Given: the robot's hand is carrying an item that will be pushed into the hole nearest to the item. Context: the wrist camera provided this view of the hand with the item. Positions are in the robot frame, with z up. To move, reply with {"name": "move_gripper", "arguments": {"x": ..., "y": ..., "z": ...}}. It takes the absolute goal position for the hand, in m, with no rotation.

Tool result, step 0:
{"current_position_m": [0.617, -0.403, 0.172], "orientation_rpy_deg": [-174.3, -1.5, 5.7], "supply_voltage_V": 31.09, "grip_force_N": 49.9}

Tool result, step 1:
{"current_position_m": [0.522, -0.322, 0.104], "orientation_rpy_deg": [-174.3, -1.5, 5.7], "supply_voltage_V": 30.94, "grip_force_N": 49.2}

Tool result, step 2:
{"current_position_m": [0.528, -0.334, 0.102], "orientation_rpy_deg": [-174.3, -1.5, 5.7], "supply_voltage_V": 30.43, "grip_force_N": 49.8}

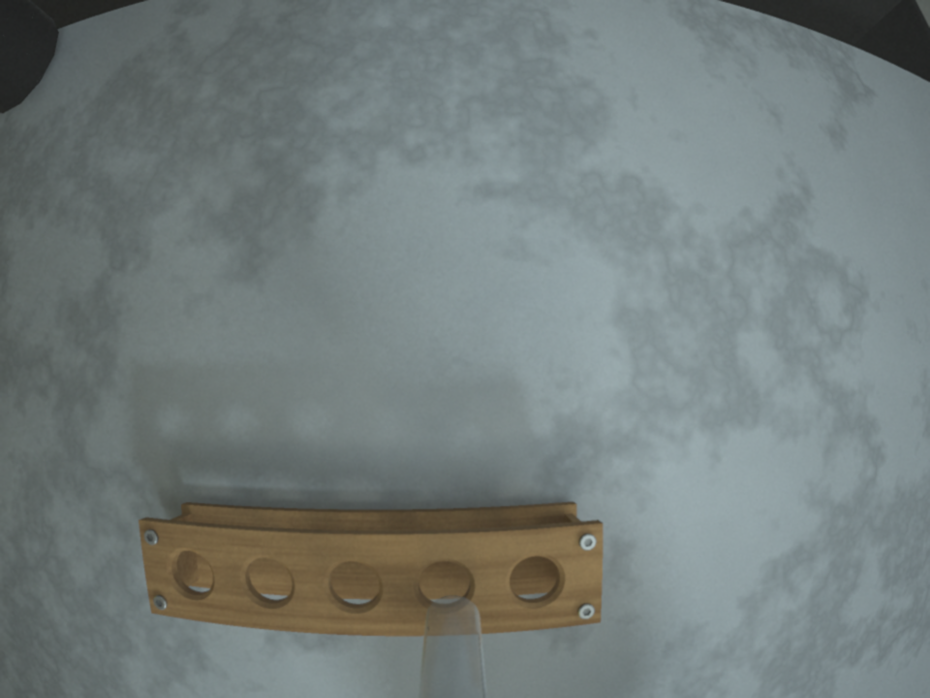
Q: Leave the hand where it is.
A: {"name": "move_gripper", "arguments": {"x": 0.528, "y": -0.334, "z": 0.102}}
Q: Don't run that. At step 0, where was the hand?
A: [0.617, -0.403, 0.172]
